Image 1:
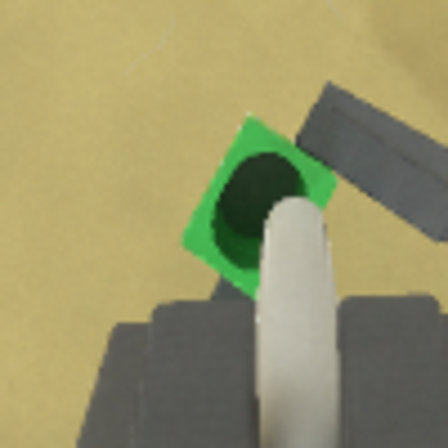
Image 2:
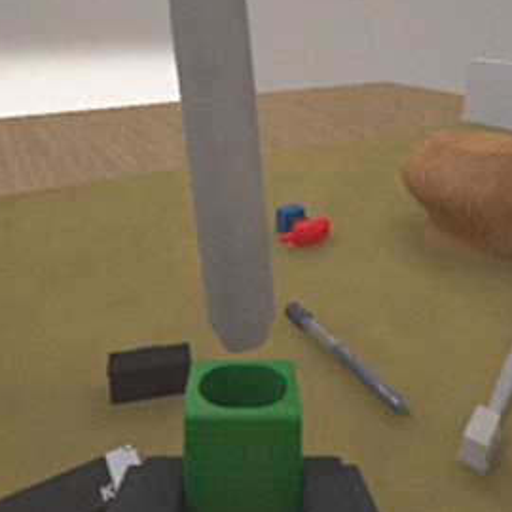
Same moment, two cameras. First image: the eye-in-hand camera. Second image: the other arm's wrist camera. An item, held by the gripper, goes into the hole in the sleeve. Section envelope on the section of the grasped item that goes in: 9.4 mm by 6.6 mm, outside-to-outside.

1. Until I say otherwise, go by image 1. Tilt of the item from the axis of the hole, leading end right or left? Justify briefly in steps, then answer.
Leading end at [293, 237]
50 mm back along its center line: [298, 402]
If it were straight, that would be at [316, 315]
The difference has a component of 18.8 px left
At about 14.13 px/mm, that's 18.8 / 14.13 = 1.3 mm
Its tail end leans asin(1.3 / 50) = 1° that way, so its leading end points right
Answer: right
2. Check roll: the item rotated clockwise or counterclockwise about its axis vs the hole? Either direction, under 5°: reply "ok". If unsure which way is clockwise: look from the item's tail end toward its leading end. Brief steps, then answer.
Across its leading end, its midline runs from [276, 233] to [311, 241]
Matched to the hole, that would run from [278, 226] to [308, 248]
So it's rolled about 22° counterclockwise
Answer: counterclockwise
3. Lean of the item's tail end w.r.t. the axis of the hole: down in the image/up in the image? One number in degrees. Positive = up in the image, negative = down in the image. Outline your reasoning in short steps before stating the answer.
Leading end at [293, 237]
50 mm back along its center line: [298, 402]
If it were straight, that would be at [316, 315]
The difference has a component of 87.3 px down in the image
At about 17.01 px/mm, that's 87.3 / 17.01 = 5.1 mm
Its tail end leans asin(5.1 / 50) = 6° that way, so its leading end points up in the image
Answer: -6
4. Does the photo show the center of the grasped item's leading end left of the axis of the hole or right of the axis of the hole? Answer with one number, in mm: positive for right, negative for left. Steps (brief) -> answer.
Leading end at [293, 237], hole at [259, 210]
Gap along the axis ≈ 8.9 mm
Pushed straight in, it lands at [291, 229]
Its miss has a component of 31.2 px right
Scale that way ≈ 8.47 px/mm
Offset = 31.2 / 8.47 = 3.7 mm
Answer: +3.7
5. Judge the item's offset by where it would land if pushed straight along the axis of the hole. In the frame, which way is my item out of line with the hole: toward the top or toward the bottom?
bottom
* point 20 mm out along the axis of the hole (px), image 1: [261, 228]
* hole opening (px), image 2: [242, 384]
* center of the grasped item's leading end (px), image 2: [245, 342]
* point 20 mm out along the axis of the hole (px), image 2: [242, 249]
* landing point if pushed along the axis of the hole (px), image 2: [245, 404]
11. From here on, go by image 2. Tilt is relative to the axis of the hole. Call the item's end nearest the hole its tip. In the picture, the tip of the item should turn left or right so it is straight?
left
